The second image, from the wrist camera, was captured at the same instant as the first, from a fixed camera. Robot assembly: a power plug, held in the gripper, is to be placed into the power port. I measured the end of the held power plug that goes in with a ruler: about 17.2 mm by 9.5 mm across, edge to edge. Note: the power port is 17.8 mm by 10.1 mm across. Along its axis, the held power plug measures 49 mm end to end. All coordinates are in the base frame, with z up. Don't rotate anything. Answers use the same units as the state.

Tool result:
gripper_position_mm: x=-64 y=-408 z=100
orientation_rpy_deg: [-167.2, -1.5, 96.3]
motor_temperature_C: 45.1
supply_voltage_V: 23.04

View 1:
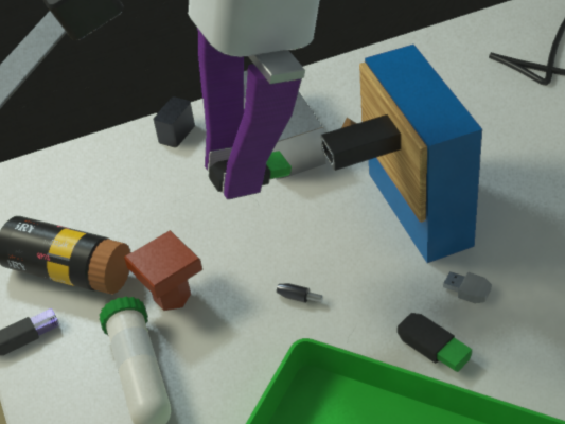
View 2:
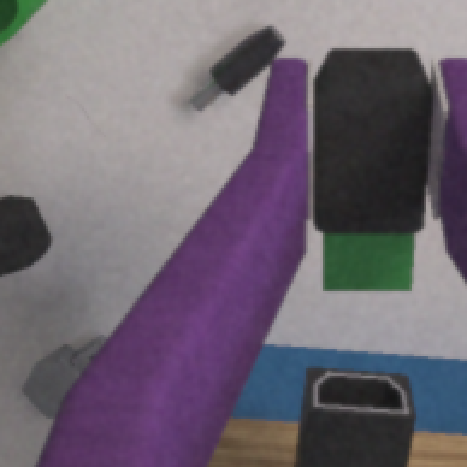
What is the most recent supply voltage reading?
23.04 V

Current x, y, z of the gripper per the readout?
x=-64 y=-408 z=100
